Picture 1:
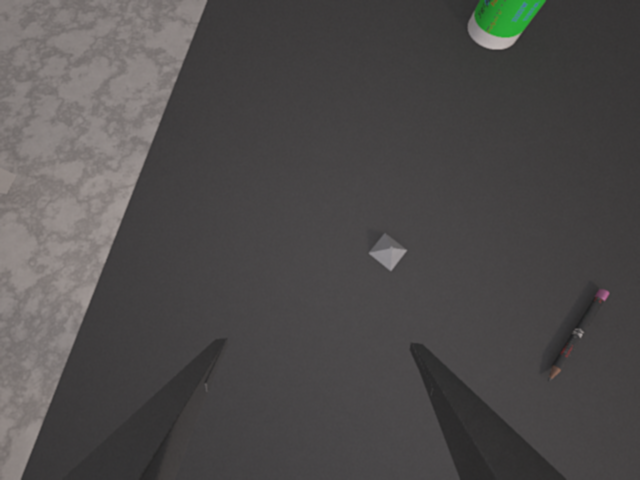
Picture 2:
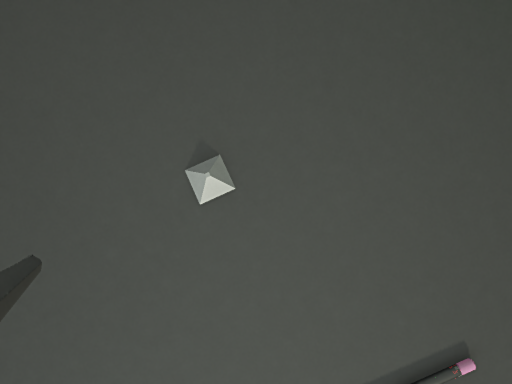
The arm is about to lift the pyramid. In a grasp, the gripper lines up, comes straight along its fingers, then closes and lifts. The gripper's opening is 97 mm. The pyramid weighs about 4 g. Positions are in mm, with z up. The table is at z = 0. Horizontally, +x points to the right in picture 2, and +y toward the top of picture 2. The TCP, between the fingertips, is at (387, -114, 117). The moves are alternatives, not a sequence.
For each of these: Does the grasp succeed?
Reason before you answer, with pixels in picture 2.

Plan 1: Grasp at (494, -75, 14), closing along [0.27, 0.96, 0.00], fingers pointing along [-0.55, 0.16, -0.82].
Open fingertips: (196, 240) and (235, 114)
Their height above the table: 14 mm
Way in: clear.
Between the pads: nothing. They close 2 mm short of it.
Answer: No

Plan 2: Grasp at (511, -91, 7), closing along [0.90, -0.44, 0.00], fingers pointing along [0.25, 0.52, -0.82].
Open fingertips: (182, 170) and (301, 227)
Their height above the table: 7 mm
Way in: clear.
The fingers overlap it by 5 mm from their tips.
They meet a corner or a slope.
That's too steep for friction to hold.
Answer: No
